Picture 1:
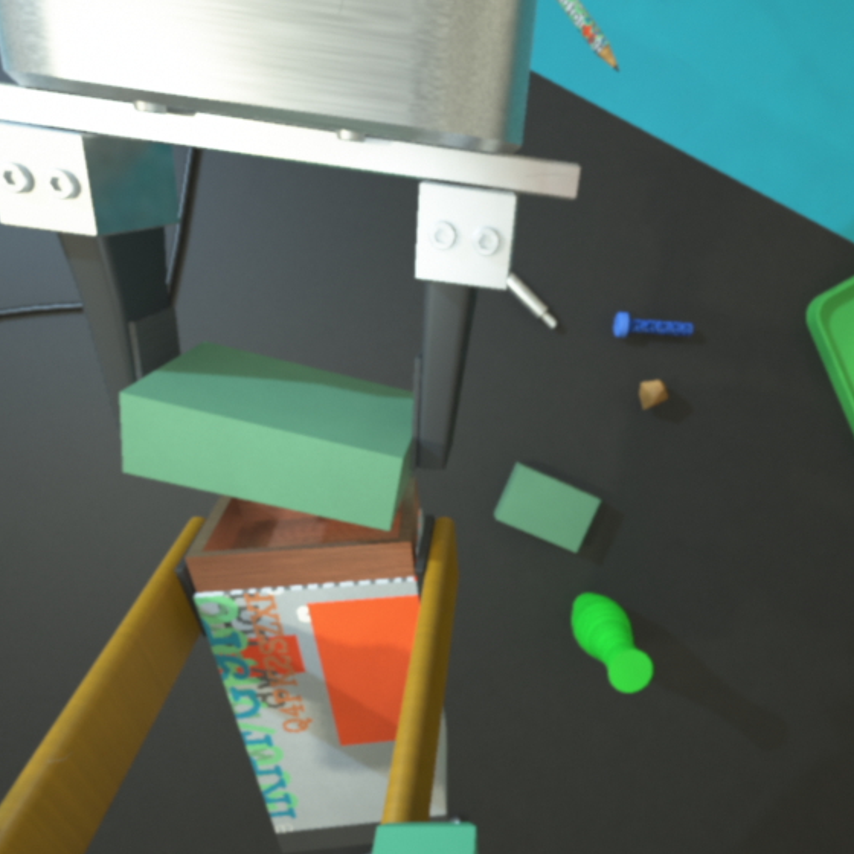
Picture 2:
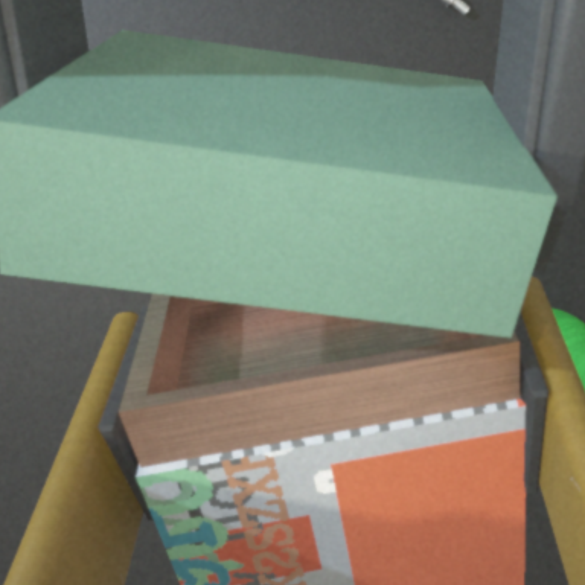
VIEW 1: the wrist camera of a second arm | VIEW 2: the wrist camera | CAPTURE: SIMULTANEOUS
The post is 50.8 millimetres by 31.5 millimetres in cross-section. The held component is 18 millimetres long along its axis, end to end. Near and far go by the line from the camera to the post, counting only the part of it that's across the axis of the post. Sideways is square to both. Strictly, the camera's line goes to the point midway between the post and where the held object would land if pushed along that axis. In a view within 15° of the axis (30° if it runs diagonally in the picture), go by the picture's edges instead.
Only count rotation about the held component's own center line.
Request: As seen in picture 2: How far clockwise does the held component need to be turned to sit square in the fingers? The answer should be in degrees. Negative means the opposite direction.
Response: 0
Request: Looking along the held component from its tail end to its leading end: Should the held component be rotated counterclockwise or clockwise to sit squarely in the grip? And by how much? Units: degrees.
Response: 0°
